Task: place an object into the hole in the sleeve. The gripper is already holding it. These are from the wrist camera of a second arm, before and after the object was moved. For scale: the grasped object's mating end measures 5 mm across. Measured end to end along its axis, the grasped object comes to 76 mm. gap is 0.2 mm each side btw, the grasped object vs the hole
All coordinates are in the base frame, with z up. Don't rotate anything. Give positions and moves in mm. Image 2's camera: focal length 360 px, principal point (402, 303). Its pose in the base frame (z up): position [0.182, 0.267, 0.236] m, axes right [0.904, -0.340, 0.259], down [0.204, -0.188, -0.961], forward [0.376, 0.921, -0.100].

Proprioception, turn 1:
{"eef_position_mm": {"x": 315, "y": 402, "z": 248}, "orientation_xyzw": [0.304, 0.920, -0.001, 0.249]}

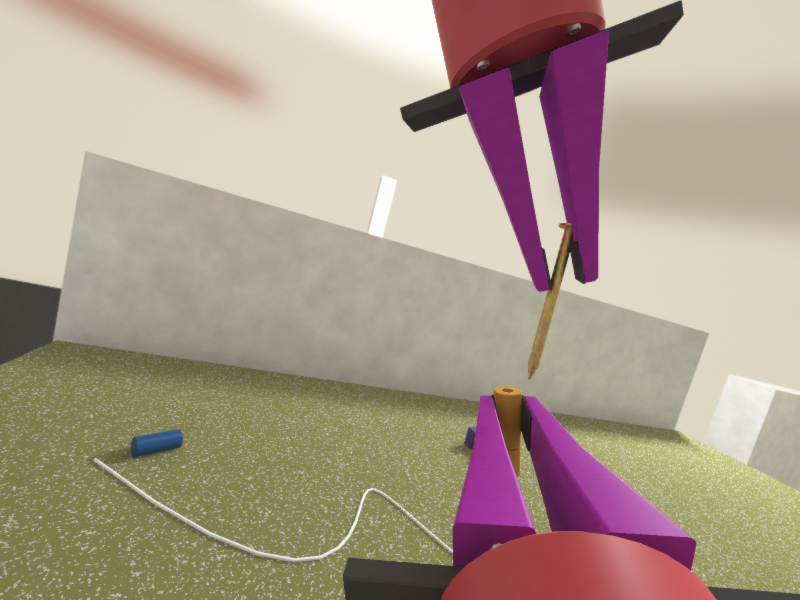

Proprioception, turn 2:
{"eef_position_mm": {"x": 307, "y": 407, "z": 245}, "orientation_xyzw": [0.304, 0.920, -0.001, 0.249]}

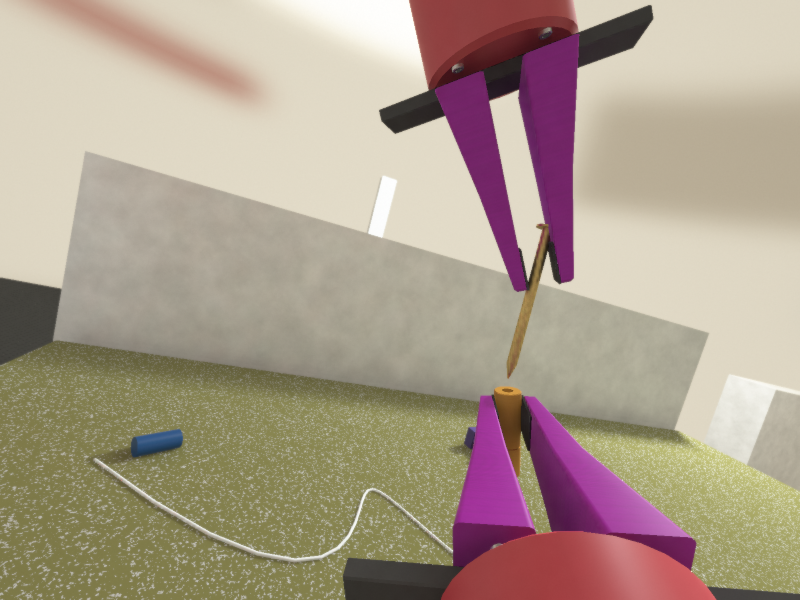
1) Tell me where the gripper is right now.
{"x": 307, "y": 407, "z": 245}

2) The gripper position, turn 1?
{"x": 315, "y": 402, "z": 248}

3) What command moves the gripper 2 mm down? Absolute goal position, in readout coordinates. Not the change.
{"x": 307, "y": 407, "z": 243}

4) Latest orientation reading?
[0.304, 0.920, -0.001, 0.249]
